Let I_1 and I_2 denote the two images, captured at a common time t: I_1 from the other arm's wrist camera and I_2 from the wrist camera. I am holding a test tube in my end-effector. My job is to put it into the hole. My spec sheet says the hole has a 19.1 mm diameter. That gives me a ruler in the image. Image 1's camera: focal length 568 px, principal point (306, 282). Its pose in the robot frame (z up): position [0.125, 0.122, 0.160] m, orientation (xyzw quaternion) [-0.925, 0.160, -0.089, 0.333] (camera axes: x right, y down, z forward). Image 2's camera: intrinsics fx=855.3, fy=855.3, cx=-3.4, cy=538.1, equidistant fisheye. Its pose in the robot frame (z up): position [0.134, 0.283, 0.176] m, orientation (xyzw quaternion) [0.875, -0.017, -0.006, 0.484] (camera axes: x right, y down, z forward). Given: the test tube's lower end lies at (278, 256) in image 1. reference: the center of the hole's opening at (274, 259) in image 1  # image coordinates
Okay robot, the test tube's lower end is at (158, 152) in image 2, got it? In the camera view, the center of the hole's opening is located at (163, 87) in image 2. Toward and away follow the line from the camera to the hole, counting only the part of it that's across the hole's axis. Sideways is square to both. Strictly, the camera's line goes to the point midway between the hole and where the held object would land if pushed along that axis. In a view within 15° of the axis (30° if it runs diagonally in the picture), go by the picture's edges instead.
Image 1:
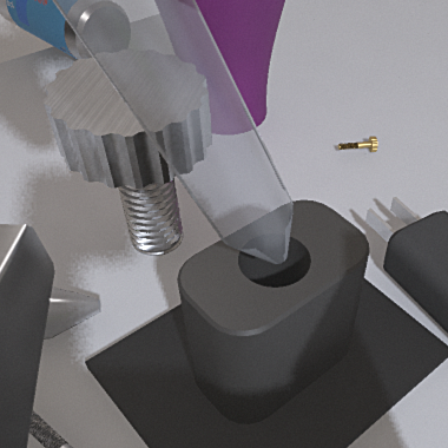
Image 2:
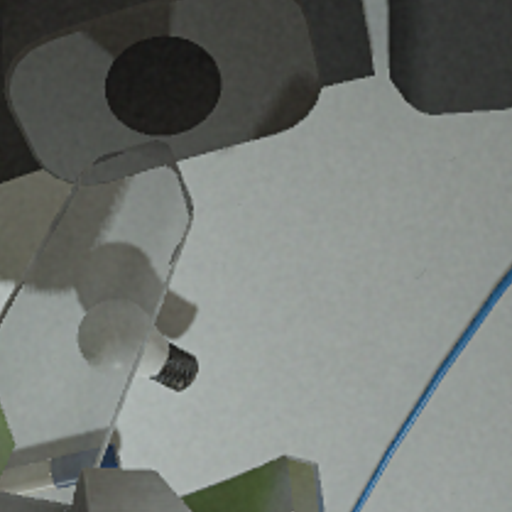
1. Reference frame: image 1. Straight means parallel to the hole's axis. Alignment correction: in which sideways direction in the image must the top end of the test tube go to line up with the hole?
Right

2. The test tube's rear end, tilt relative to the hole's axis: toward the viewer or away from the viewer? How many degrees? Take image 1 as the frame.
Toward, 7 degrees

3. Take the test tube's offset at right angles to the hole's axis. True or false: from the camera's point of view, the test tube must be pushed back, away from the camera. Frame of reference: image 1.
True

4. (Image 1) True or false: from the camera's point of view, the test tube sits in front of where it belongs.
True
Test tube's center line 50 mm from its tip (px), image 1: (182, 93)
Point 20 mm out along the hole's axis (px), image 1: (275, 201)
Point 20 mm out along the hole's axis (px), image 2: (184, 151)
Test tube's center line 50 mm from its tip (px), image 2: (59, 359)
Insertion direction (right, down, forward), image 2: [-0.01, -0.85, 0.53]
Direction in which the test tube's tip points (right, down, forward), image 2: [0.36, -0.79, 0.49]
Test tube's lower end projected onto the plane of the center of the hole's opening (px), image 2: (150, 124)
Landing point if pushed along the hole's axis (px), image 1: (277, 280)

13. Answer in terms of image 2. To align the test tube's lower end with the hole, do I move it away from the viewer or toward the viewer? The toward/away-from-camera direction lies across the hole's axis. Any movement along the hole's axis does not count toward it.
Toward
